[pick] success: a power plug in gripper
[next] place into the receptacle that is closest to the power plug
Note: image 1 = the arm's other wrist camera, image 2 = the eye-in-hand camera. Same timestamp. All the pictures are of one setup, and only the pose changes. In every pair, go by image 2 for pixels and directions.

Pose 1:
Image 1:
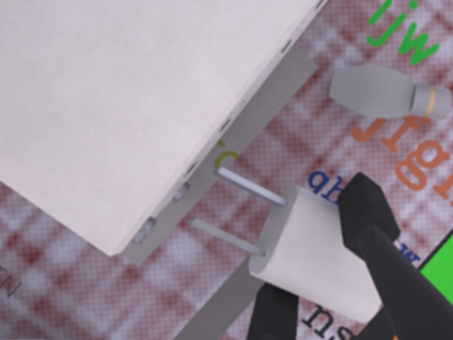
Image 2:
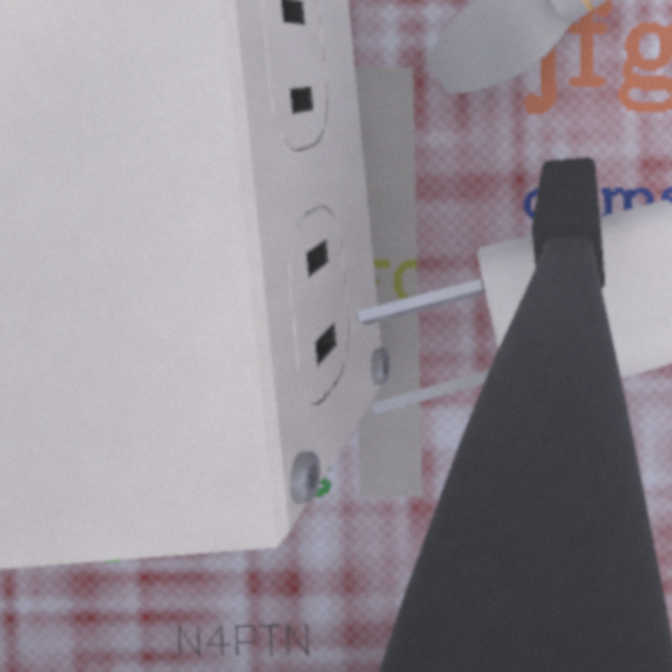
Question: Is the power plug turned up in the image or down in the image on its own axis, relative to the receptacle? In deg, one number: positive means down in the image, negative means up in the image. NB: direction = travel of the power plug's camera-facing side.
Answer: -23

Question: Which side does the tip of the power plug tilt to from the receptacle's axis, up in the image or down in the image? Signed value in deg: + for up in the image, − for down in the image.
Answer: -10

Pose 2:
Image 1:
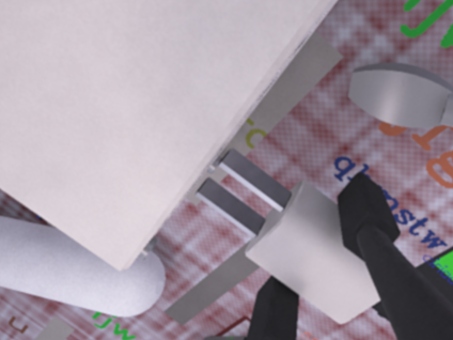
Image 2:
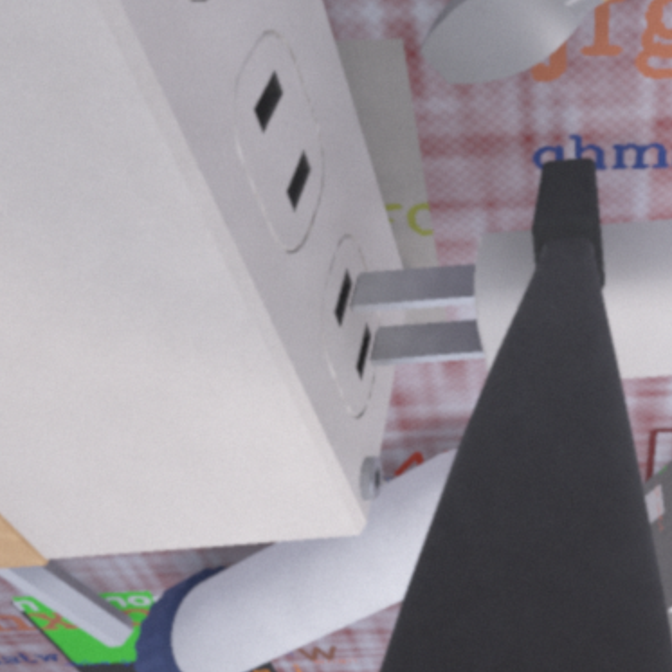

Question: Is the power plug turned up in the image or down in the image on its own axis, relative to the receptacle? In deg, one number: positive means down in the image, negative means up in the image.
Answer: 0

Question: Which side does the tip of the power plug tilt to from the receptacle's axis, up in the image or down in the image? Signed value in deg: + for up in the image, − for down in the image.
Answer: 0

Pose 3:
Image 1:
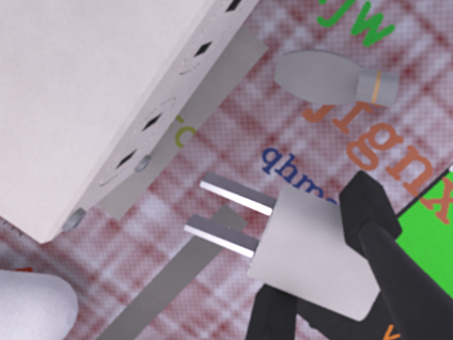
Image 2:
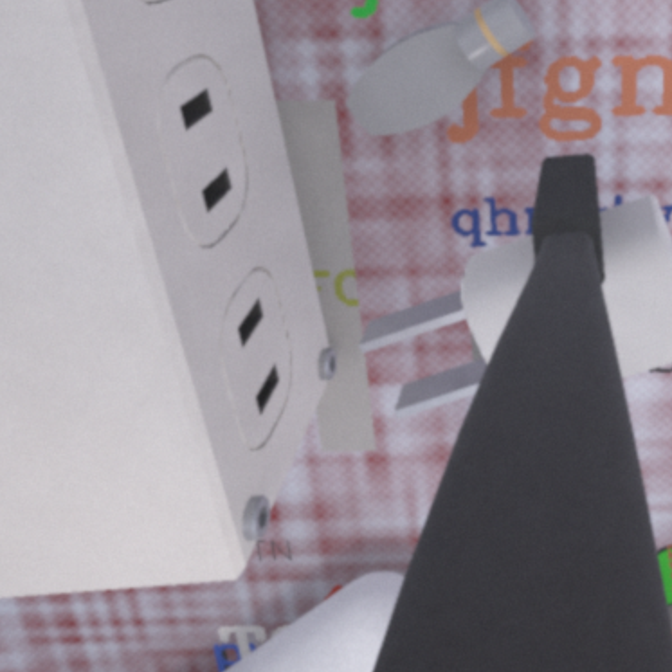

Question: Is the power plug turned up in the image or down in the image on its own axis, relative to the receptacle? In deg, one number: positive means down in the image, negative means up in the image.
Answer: -1

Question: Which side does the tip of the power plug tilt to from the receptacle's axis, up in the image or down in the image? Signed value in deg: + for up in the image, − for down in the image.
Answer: -13

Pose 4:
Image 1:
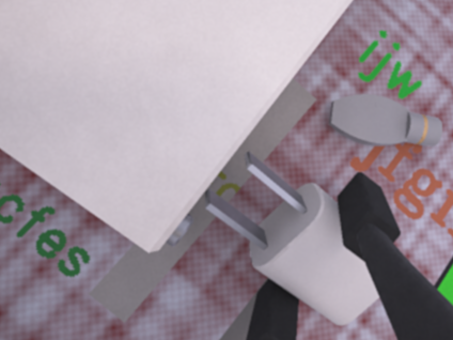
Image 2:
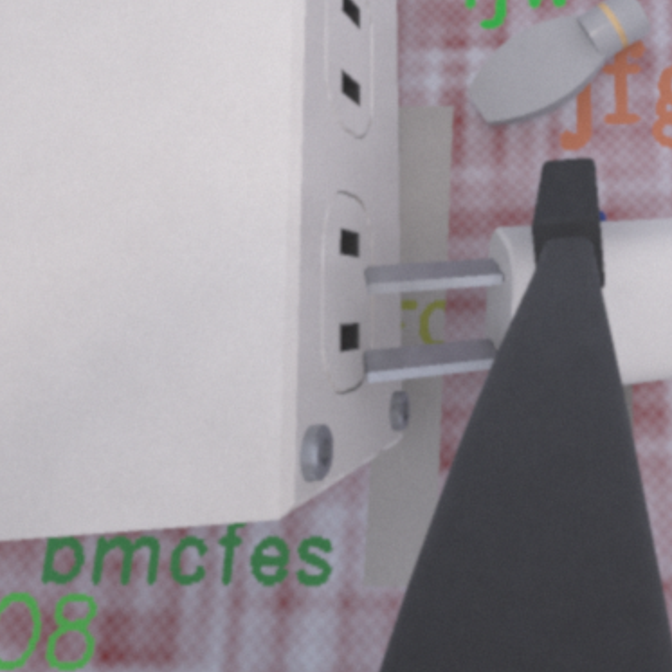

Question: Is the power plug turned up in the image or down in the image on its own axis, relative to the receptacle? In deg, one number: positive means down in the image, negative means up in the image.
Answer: 26

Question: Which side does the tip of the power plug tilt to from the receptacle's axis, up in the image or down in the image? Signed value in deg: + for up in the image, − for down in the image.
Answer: 0

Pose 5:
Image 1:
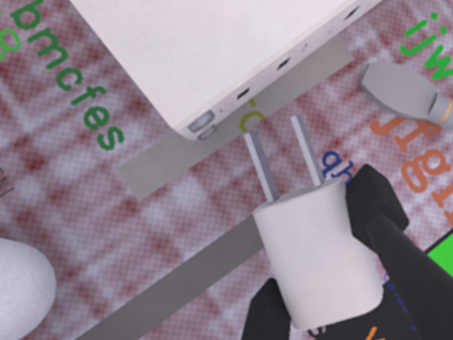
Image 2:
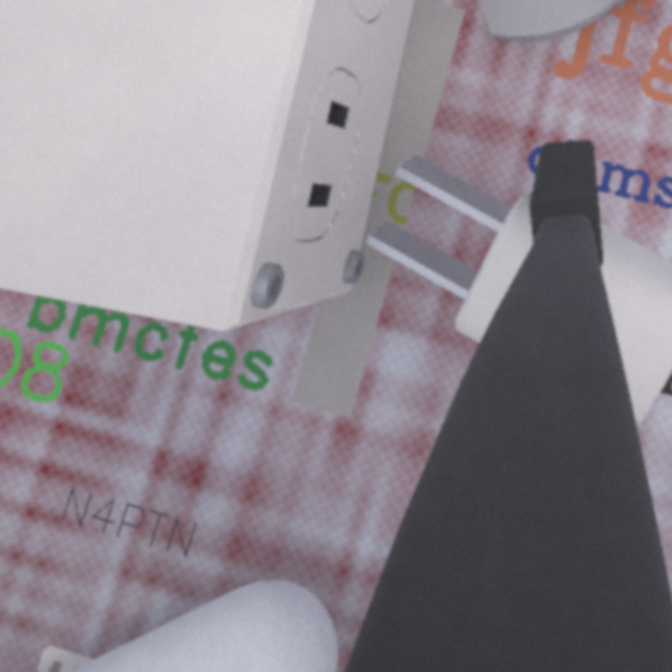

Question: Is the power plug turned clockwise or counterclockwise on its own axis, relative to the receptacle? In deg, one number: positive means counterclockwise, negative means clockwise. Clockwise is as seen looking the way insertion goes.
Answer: 23

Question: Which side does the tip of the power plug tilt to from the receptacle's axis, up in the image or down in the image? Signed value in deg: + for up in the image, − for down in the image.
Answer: 18

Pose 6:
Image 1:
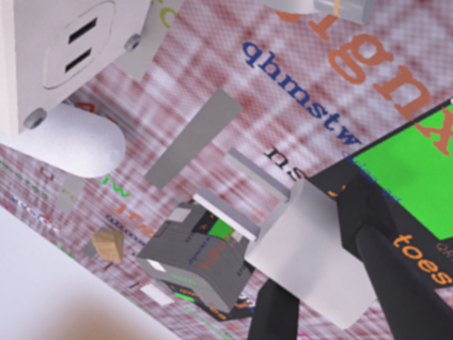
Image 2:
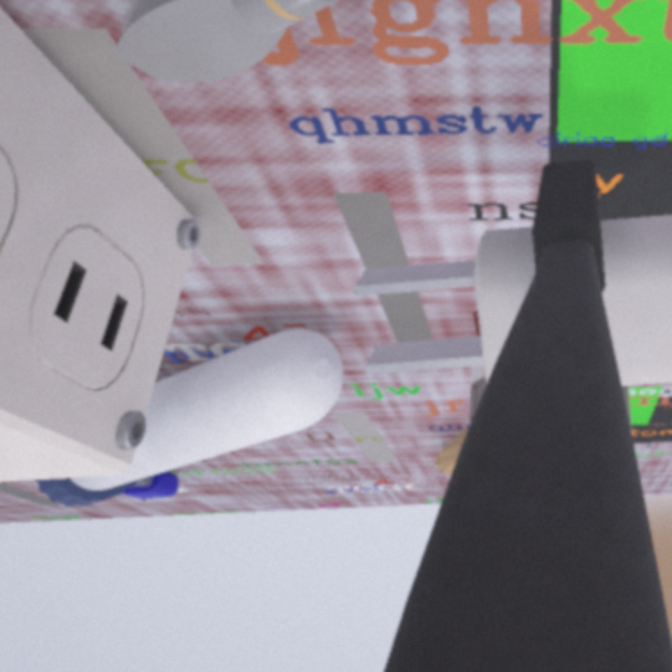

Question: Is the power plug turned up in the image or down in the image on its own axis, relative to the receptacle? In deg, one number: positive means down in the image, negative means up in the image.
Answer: -42

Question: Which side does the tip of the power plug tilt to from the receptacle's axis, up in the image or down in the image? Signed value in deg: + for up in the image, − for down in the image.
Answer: -1
